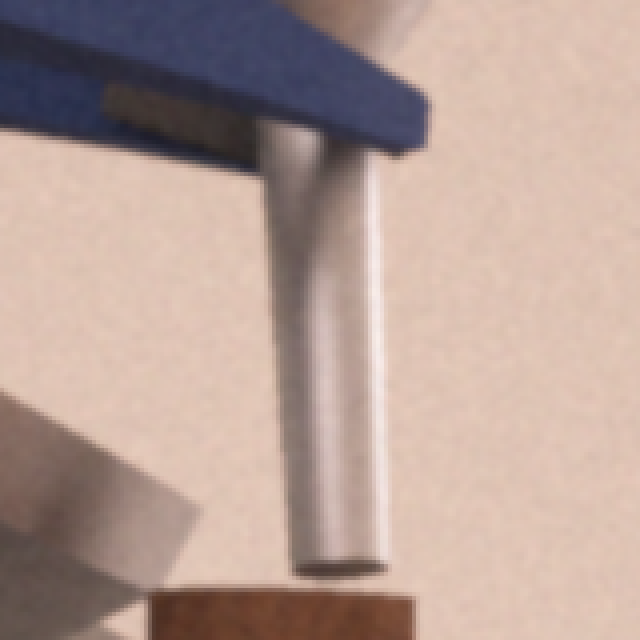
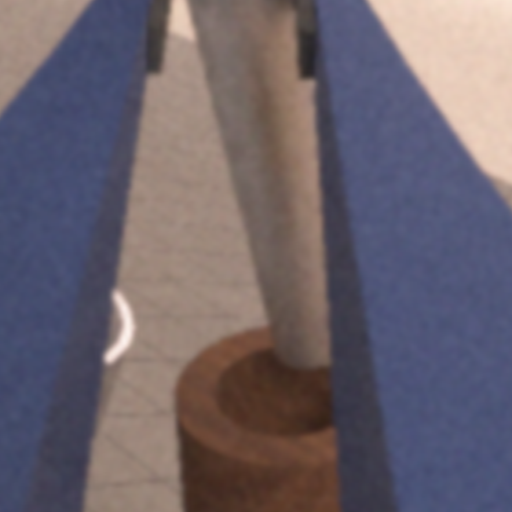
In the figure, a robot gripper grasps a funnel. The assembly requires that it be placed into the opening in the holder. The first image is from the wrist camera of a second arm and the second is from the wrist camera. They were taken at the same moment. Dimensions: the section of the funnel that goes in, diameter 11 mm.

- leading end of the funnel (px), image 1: (339,570)
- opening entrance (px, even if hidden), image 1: (281,596)
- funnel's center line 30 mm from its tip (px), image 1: (322,245)
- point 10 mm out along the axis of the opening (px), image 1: (284,481)
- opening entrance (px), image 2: (288,389)
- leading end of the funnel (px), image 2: (316,343)
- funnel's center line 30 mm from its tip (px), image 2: (257,77)
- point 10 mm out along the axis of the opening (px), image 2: (284,302)
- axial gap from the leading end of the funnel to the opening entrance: 0.2 cm
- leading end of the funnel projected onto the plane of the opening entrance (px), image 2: (317,364)
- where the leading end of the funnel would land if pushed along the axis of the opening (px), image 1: (339,598)
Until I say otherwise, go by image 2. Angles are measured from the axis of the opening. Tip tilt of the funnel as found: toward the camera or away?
As found, the tip is tilted 3° toward the camera.
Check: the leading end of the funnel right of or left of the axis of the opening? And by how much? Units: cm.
right, 0.3 cm
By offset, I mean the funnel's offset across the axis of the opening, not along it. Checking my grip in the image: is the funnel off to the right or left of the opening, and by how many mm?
Right, 3 mm
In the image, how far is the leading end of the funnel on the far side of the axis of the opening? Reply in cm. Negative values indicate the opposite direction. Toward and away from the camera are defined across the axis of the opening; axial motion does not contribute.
0.4
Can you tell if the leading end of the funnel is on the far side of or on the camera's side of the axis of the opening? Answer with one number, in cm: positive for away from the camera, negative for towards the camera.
0.4
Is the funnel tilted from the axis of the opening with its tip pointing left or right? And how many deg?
right, 9 deg
